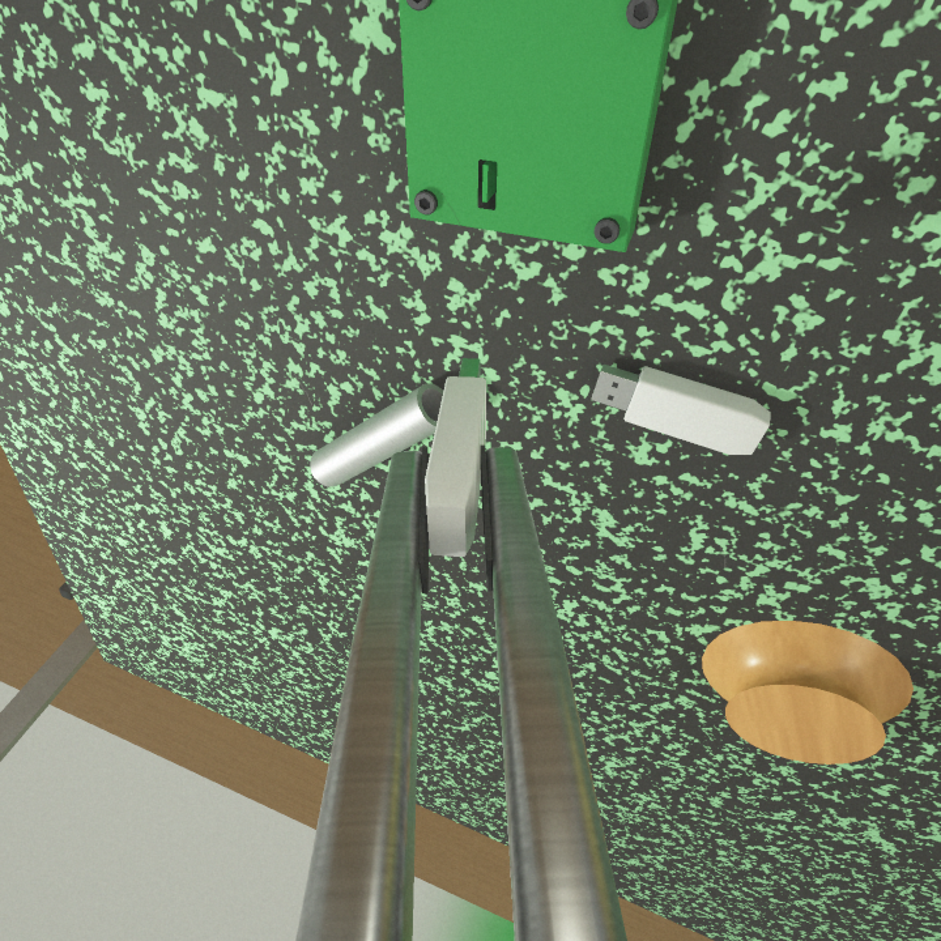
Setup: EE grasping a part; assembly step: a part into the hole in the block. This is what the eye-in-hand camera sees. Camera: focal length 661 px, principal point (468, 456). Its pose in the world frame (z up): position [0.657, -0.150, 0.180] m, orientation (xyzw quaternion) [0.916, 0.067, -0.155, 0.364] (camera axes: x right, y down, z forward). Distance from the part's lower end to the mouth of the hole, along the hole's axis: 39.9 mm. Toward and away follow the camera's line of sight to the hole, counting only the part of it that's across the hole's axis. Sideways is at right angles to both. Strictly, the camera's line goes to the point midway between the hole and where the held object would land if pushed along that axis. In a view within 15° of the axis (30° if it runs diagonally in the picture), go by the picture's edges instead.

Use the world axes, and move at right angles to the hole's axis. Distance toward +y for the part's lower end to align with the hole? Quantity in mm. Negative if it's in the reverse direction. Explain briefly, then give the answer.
Move to the right ≈ -24.6 mm, along [0.87, -0.50, 0.00]
Move further from the camera ≈ -22.6 mm, along [-0.50, -0.87, 0.00]
y: -24.6 × -0.5 + -22.6 × -0.87 = 32.0 mm
Final answer: 32.0
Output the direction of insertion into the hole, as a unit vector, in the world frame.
[0.00, 0.00, -1.00]
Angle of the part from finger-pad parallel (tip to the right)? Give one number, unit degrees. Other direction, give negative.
7
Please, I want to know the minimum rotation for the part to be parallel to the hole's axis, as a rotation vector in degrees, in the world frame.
[4, -14, 0]
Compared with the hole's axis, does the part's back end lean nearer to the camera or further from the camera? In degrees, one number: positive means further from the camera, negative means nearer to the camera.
-10
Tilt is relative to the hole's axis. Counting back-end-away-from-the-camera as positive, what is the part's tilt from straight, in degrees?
-10 degrees
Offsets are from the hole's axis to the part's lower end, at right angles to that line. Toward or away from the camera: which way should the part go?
Toward the camera
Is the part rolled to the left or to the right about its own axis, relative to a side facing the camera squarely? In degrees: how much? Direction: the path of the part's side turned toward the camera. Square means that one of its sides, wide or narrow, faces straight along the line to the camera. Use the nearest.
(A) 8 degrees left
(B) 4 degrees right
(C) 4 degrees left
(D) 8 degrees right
A
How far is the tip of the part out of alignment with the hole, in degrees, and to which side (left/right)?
10 degrees, left
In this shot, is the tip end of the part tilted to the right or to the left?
It's tilted to the left.
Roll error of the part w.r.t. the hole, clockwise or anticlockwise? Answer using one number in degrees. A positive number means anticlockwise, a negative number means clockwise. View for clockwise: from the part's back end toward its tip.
2
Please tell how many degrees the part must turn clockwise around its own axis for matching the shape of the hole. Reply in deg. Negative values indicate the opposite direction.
2
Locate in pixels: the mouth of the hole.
(487, 185)
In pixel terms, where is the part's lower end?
(471, 378)
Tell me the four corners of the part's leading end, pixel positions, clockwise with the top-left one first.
(462, 357), (480, 358), (480, 399), (463, 398)
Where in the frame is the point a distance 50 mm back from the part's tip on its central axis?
(448, 522)
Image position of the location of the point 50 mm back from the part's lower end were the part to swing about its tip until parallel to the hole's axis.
(387, 522)
